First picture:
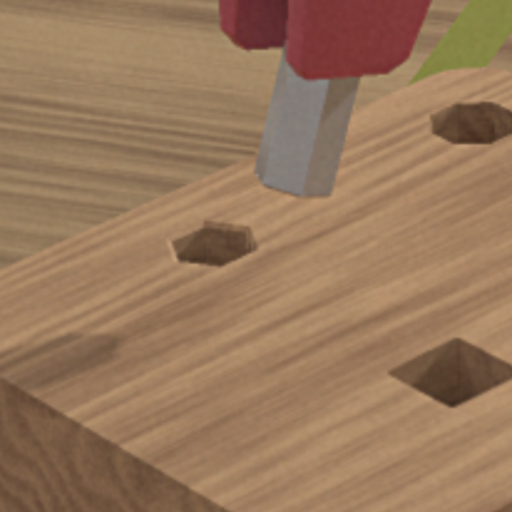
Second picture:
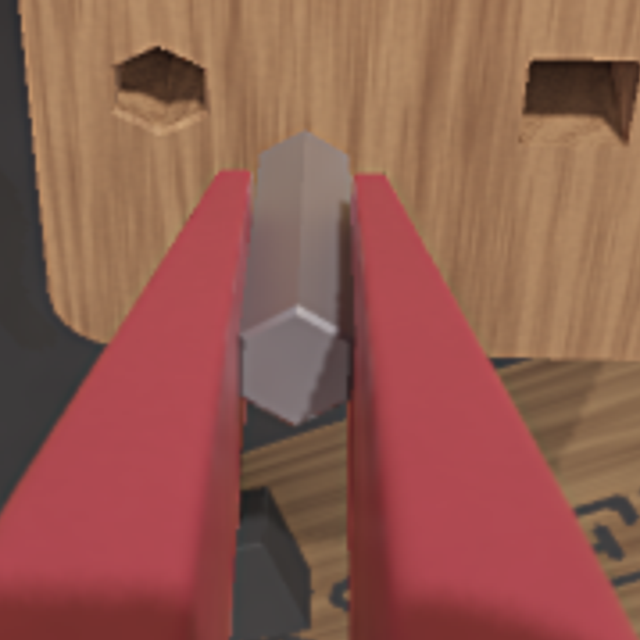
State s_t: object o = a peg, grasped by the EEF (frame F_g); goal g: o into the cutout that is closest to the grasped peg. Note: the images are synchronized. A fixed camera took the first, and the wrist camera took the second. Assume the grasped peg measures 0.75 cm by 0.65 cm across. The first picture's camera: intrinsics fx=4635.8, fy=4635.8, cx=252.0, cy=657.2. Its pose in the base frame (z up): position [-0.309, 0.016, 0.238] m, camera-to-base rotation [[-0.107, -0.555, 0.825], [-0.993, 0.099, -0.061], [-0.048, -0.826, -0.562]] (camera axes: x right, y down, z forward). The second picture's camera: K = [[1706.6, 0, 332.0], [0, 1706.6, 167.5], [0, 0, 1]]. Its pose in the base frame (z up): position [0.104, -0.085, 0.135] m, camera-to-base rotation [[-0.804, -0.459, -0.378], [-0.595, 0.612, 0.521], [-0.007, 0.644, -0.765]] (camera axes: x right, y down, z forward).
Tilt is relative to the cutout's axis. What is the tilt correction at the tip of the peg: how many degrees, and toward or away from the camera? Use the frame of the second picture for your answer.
21° toward the camera
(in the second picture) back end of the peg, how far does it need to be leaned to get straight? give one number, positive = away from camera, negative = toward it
+21°
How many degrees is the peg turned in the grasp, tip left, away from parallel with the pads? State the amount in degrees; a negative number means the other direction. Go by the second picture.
0
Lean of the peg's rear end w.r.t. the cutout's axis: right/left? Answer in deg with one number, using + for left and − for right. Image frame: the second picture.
2
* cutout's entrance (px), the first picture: [212, 243]
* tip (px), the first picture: [291, 187]
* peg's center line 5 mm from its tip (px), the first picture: [304, 134]
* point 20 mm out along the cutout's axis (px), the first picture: [200, 49]
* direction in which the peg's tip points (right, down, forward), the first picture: [-0.23, 0.91, 0.33]
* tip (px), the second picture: [303, 176]
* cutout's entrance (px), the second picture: [159, 91]
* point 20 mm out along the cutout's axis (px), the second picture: [135, 266]
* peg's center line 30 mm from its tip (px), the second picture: [296, 348]
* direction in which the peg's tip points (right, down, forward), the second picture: [0.00, -0.32, 0.95]
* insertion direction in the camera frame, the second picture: [0.01, -0.64, 0.77]
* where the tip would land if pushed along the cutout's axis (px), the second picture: [306, 93]
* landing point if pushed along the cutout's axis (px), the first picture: [296, 285]
